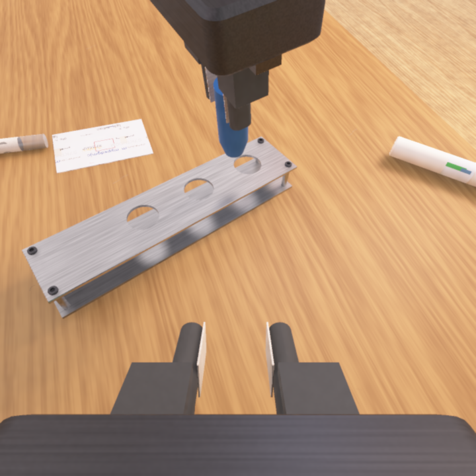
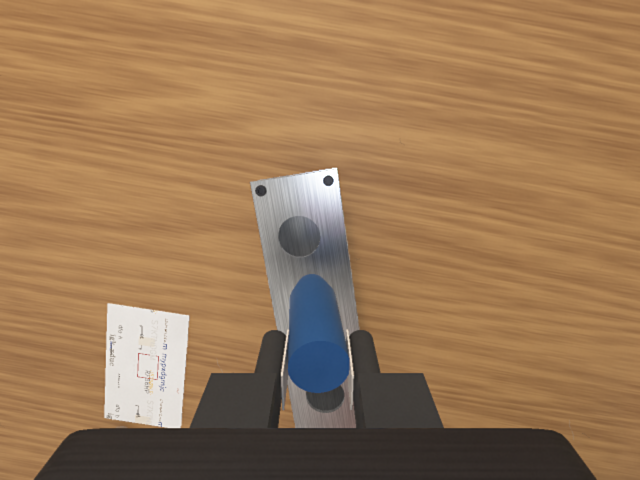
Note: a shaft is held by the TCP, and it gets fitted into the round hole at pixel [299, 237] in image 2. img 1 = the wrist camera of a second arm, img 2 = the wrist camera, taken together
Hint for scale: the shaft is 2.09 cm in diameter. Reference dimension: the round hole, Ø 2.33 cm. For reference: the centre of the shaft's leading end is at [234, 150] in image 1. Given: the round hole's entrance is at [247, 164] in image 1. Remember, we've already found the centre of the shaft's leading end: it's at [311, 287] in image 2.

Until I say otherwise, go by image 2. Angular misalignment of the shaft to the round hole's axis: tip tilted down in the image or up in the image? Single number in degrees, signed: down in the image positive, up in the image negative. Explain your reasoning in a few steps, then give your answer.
Tip at [311, 287]
50 mm back along its center line: [317, 352]
If it were straight, that would be at [302, 334]
The difference has a component of 18.4 px down in the image
At about 2.64 px/mm, that's 18.4 / 2.64 = 7.0 mm
Its tail end leans asin(7.0 / 50) = 8° that way, so its tip points up in the image
Answer: -8
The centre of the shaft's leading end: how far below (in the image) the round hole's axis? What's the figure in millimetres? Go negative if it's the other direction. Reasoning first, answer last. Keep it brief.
Tip at [311, 287], round hole at [299, 237]
Gap along the axis ≈ 28.9 mm
Pushed straight in, it lands at [314, 270]
Its miss has a component of 33.5 px down in the image
Scale that way ≈ 1.77 px/mm
Offset = 33.5 / 1.77 = 18.9 mm
Answer: 18.9
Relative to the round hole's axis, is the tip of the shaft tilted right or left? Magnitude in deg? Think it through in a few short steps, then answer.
Tip at [311, 287]
50 mm back along its center line: [317, 352]
If it were straight, that would be at [302, 334]
The difference has a component of 14.8 px right
At about 2.86 px/mm, that's 14.8 / 2.86 = 5.2 mm
Its tail end leans asin(5.2 / 50) = 6° that way, so its tip points left
Answer: 6° left
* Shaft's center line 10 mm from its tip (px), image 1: [233, 140]
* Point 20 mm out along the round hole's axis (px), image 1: [249, 145]
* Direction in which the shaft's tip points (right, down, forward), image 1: [0.02, 0.44, 0.90]
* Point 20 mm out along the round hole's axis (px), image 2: [295, 244]
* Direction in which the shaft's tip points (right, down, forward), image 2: [-0.07, -0.34, 0.94]
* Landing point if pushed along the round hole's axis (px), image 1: [232, 177]
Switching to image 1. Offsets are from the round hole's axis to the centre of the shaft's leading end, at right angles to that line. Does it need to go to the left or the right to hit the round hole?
right
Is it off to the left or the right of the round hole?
left
